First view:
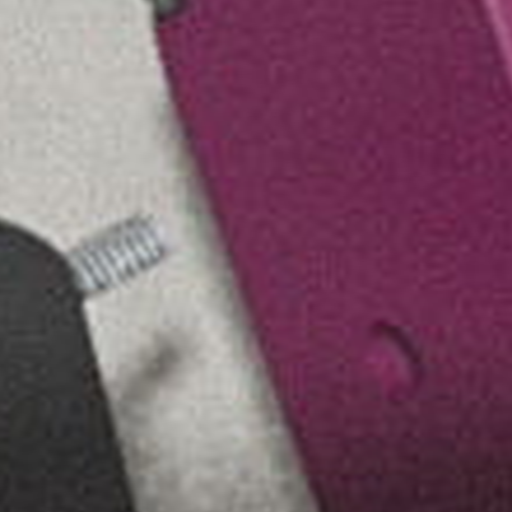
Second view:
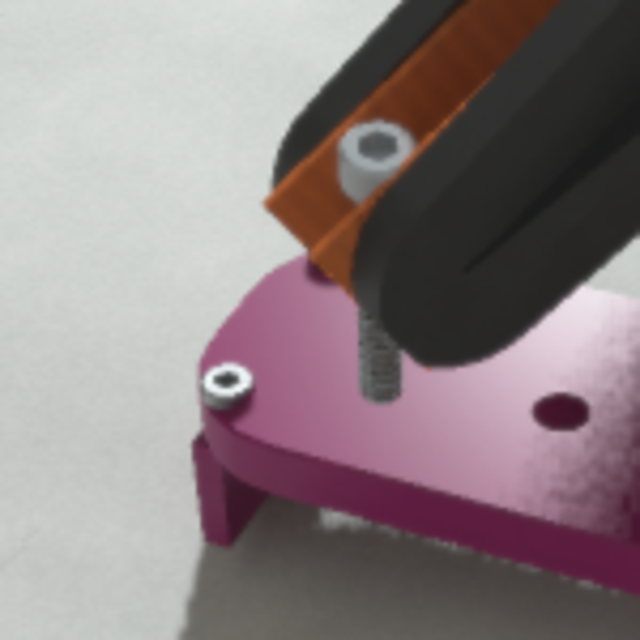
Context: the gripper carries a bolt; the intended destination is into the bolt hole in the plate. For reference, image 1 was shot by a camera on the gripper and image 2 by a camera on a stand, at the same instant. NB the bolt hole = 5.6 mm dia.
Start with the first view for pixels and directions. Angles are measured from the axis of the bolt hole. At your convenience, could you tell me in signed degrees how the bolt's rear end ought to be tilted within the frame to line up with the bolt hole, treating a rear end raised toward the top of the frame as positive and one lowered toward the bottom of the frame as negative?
+4.7°
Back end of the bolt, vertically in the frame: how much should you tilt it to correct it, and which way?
4.7°, up
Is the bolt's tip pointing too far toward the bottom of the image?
No
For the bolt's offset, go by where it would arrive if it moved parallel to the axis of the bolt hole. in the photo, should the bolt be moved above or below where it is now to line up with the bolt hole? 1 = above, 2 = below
2
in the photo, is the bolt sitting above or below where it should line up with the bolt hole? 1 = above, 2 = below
1
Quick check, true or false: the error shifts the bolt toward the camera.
False
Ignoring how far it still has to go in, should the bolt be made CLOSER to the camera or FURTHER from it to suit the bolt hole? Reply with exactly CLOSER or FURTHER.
CLOSER
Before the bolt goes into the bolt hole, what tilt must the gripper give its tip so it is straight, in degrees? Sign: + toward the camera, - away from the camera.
-9.3°
